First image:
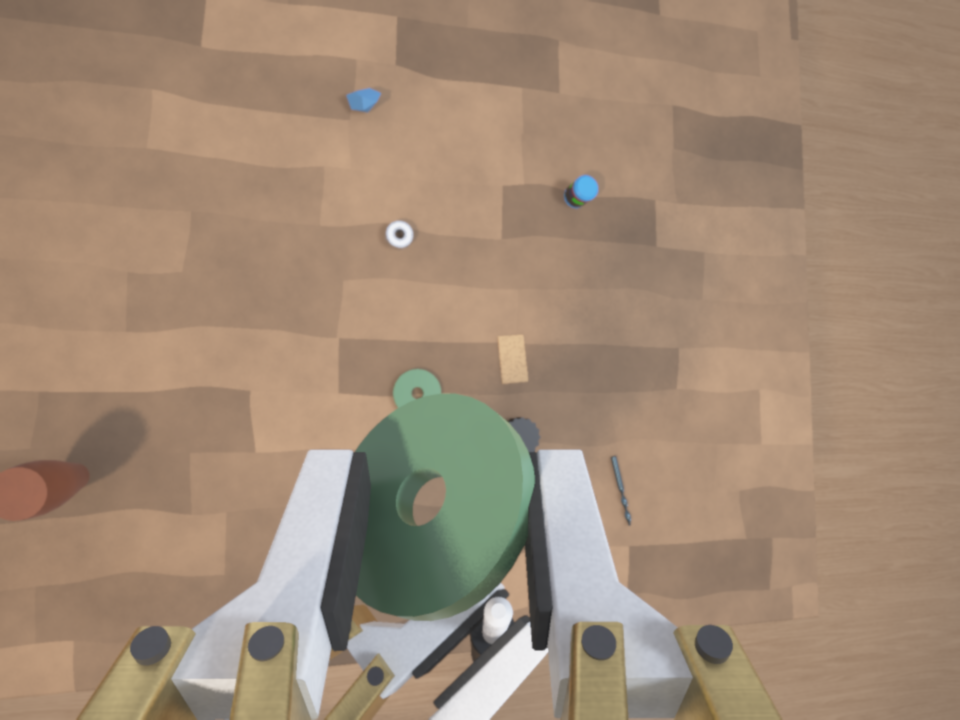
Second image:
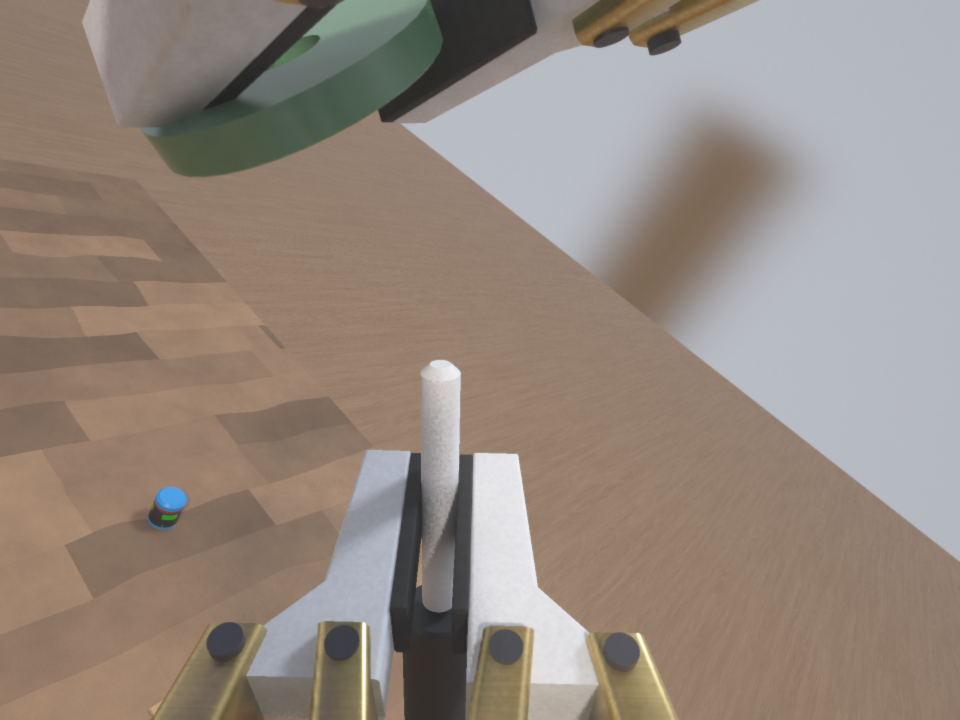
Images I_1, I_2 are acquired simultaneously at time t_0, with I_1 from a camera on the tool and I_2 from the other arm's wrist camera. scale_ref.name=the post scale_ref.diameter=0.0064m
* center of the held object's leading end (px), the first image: (436, 504)
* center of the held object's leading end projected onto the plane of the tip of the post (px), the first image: (445, 550)
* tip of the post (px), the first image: (498, 611)
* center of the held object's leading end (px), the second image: (304, 94)
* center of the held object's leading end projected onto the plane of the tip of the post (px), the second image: (323, 362)
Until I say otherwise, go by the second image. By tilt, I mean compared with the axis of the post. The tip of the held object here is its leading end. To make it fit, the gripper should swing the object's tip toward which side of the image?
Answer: Left
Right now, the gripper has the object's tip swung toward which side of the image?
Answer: Right
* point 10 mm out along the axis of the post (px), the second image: (440, 303)
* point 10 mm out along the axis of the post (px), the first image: (500, 605)
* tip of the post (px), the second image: (440, 364)
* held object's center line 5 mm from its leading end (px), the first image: (421, 496)
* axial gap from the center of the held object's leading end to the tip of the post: 38.9 mm
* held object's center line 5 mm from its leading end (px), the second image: (284, 57)
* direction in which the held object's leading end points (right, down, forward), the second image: [0.32, 0.68, 0.66]
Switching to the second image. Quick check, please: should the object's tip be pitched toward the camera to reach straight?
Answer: Yes
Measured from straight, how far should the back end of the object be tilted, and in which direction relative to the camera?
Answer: 18°, away from the camera
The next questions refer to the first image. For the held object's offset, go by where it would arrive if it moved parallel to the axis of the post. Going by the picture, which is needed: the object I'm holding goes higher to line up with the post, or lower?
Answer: lower
